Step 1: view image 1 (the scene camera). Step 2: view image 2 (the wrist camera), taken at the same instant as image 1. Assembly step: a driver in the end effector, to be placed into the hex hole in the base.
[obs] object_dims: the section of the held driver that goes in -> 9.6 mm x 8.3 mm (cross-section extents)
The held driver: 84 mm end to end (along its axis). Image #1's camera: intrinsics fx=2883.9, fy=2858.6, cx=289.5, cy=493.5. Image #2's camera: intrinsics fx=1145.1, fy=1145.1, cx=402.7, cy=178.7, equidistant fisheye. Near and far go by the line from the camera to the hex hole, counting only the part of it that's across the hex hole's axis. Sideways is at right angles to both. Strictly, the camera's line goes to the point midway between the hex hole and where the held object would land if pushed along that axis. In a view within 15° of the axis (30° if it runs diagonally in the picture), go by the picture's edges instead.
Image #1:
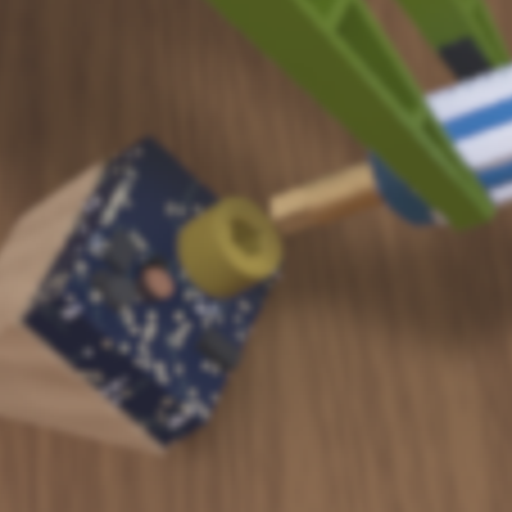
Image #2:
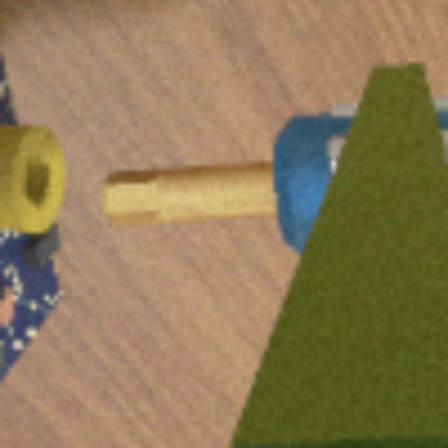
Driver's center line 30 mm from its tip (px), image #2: x=274, y=188
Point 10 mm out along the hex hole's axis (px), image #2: x=87, y=181
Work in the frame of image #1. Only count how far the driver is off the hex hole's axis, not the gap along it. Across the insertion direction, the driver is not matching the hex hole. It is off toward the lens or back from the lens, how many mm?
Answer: Toward the lens, 3 mm.
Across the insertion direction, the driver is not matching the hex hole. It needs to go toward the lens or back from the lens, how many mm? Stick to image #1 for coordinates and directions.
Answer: Back from the lens, 3 mm.
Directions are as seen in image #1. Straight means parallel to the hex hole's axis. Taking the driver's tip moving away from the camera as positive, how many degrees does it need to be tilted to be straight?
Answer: 5°
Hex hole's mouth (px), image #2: x=39, y=179
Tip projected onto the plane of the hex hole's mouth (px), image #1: x=240, y=242
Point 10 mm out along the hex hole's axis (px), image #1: x=276, y=218
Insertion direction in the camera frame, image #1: [-0.65, 0.35, 0.67]
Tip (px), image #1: x=281, y=215
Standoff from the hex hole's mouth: 14 mm
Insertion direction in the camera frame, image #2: [-0.98, -0.04, 0.20]
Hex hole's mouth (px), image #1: x=247, y=236
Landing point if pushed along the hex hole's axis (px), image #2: x=40, y=195
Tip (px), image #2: x=108, y=199
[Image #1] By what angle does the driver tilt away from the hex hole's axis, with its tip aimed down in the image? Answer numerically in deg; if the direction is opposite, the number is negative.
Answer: -11
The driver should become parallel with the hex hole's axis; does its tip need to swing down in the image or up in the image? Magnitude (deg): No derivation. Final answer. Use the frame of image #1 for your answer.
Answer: Down, 11°
